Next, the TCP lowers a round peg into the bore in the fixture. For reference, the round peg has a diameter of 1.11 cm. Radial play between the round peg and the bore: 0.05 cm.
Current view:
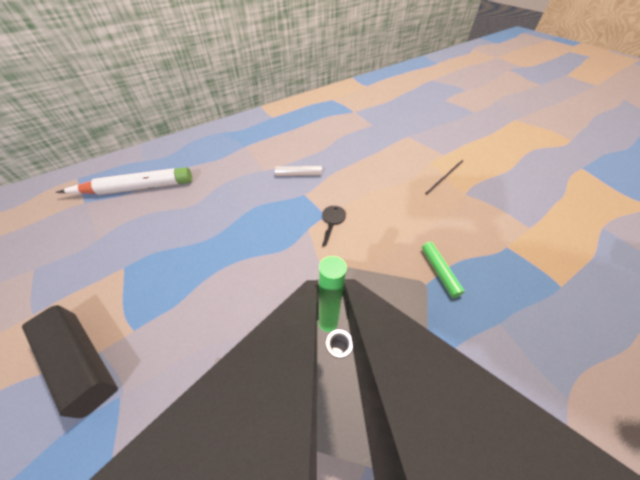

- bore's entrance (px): (339, 342)
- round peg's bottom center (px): (328, 322)
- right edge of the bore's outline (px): (348, 343)
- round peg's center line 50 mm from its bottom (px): (332, 270)
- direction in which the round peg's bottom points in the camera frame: [-0.01, 0.66, 0.75]
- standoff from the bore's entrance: 42.1 mm
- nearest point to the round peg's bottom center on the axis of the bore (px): (342, 319)
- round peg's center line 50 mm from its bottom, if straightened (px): (329, 276)
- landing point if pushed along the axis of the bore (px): (327, 345)
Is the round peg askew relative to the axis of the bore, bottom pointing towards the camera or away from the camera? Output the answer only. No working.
towards
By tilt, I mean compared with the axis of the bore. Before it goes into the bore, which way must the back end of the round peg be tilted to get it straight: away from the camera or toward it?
The back end must be tilted 3.8° toward the camera.
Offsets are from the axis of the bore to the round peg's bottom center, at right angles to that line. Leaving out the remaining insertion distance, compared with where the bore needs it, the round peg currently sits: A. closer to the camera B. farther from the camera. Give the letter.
A
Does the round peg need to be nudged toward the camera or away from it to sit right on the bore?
Away from it
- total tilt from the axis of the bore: 3.9 degrees
